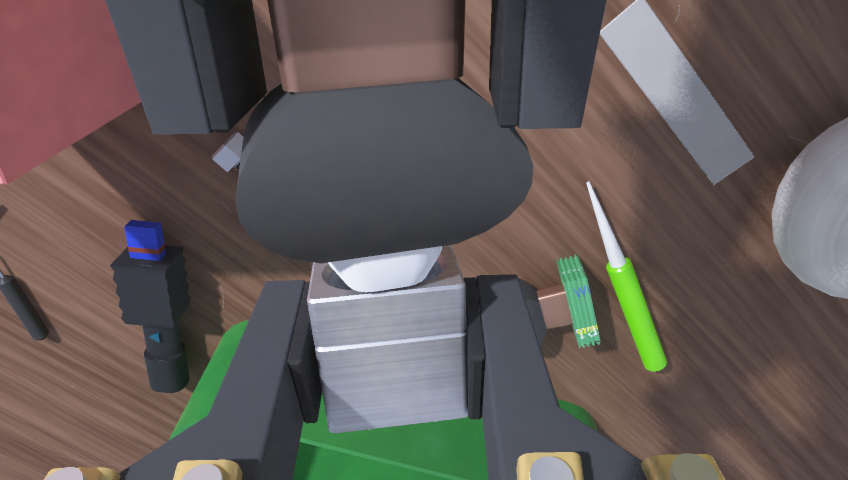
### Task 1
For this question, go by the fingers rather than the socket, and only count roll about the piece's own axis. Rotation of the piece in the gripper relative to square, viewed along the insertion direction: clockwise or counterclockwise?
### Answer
Counterclockwise

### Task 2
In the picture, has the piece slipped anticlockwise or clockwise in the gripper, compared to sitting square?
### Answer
anticlockwise

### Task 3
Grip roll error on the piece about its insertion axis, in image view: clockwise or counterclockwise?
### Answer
counterclockwise

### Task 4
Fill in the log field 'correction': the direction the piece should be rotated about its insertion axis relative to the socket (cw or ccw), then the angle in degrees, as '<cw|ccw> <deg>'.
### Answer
cw 7

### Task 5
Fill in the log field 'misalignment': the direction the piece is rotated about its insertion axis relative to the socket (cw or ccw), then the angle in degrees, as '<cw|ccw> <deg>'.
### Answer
ccw 7

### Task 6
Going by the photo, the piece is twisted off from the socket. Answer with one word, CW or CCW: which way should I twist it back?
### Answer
CW

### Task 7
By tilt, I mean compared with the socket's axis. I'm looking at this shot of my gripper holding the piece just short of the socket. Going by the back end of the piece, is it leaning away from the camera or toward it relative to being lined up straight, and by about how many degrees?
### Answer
Toward the camera, 5°

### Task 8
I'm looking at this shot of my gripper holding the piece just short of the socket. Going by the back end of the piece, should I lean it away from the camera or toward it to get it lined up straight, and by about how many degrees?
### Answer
Away from the camera, 5°

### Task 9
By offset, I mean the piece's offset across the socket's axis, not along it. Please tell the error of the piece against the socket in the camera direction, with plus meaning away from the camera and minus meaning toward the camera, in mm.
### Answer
-4.7 mm
